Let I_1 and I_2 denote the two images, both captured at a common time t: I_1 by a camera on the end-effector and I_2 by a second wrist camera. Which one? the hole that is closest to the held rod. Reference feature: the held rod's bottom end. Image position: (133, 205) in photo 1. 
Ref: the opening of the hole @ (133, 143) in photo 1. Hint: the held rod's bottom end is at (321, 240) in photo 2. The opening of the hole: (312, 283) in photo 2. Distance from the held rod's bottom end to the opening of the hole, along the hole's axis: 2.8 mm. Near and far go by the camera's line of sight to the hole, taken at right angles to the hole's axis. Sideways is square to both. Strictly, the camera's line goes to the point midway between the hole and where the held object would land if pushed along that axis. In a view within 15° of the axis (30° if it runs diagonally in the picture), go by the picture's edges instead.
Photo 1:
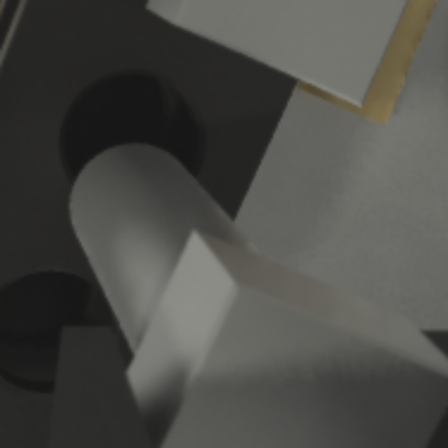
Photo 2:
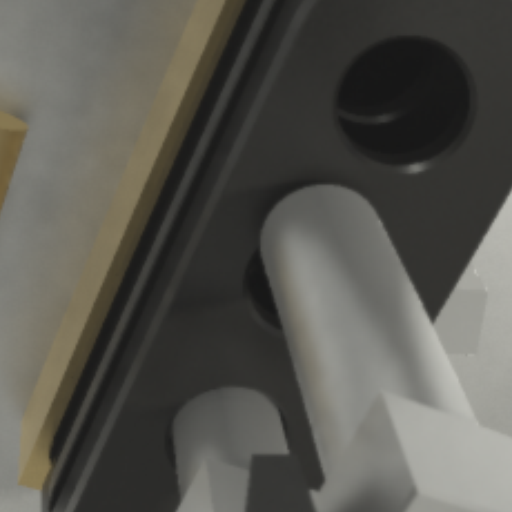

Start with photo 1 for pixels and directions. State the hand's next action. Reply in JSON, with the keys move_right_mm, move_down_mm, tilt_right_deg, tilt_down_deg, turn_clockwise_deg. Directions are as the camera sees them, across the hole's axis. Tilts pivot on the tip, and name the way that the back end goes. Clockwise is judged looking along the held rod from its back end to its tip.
{"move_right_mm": 0.0, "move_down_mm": -9.3, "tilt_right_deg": 0, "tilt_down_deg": 0, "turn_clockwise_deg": 0}
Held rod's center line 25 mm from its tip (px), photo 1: (167, 255)
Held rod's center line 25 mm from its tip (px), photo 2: (352, 319)
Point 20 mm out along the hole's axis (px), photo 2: (334, 346)
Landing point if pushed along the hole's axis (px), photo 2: (318, 233)
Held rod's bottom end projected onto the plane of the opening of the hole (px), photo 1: (129, 200)

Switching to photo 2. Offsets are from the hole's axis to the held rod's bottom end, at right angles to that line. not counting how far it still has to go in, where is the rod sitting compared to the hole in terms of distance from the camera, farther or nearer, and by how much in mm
nearer, 8.5 mm

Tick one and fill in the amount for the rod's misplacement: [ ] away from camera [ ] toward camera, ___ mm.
Toward camera, 8.5 mm
